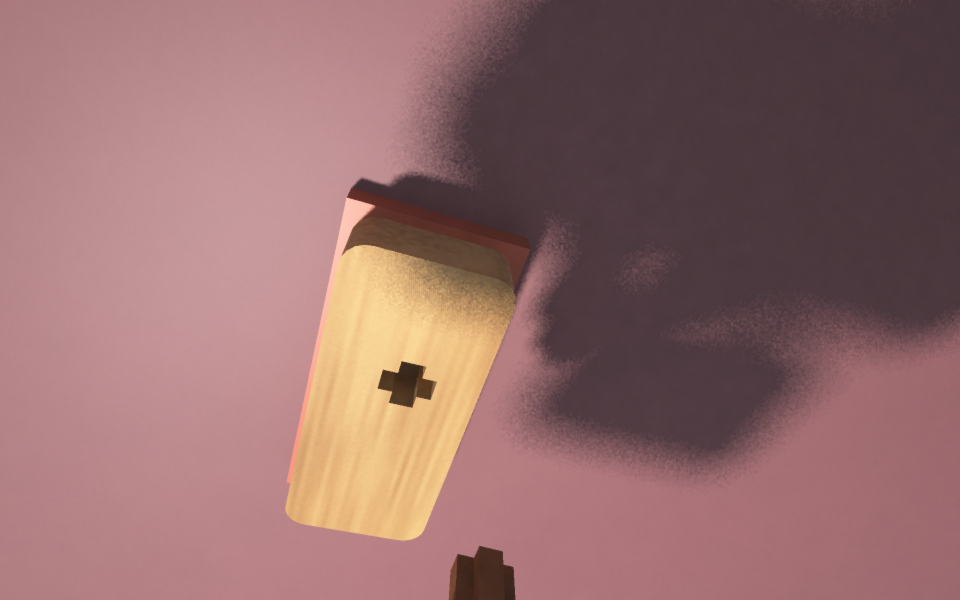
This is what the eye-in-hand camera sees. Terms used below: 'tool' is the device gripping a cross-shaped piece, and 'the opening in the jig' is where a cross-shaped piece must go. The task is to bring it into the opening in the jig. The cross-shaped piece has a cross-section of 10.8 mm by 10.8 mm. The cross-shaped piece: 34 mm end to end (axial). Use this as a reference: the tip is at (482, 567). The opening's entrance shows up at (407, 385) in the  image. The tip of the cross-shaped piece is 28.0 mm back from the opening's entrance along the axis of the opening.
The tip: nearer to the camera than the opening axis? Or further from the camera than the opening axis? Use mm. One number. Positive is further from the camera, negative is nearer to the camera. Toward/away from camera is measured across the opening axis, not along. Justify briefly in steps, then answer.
Tip at (482, 567), opening at (407, 385)
Gap along the axis ≈ 28.0 mm
Pushed straight in, it lands at (476, 454)
Its miss has a component of 68.2 px further from the camera
Scale that way ≈ 3.41 px/mm
Offset = 68.2 / 3.41 = 20.0 mm
So: 20.0

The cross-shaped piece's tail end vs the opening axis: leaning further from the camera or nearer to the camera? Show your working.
If it were straight, the cross-shaped piece would be seen about 56° from end-on
It's seen about 50° from end-on
Its tail end leans 56 - 50 = 6° nearer to the camera, so its tip points further from the camera
So: Nearer

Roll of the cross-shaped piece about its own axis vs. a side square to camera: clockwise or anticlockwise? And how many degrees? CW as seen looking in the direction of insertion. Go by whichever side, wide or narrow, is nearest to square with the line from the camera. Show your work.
Across its tip, its midline runs from (454, 560) to (509, 573)
Square to the camera, that would run from (452, 567) to (511, 567)
So it's rolled about 18° clockwise
So: 18° clockwise

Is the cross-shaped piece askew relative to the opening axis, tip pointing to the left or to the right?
Right
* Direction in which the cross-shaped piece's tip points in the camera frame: [0.00, -0.41, 0.91]
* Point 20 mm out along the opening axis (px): (398, 456)
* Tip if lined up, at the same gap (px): (394, 493)
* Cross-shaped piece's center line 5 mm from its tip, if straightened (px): (483, 593)
